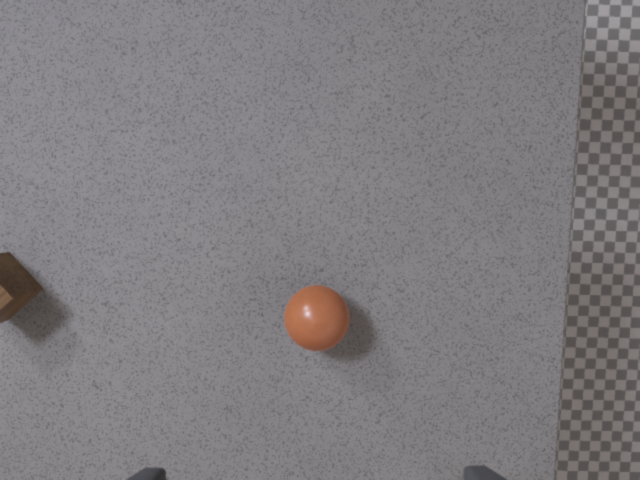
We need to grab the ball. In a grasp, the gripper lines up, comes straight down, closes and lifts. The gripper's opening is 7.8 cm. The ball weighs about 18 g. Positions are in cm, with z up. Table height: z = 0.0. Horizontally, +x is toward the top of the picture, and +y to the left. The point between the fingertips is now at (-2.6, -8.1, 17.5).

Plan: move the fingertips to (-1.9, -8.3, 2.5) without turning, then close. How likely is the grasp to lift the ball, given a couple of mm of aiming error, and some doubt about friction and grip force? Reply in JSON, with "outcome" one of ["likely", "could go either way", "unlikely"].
{"outcome": "could go either way"}

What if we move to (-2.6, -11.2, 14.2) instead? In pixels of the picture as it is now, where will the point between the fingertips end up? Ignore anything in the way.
(407, 418)

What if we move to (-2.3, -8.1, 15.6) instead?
(315, 430)

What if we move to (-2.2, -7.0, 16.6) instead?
(275, 445)

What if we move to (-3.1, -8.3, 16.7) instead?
(323, 475)

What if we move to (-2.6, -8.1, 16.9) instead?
(315, 462)

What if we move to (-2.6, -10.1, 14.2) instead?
(375, 418)
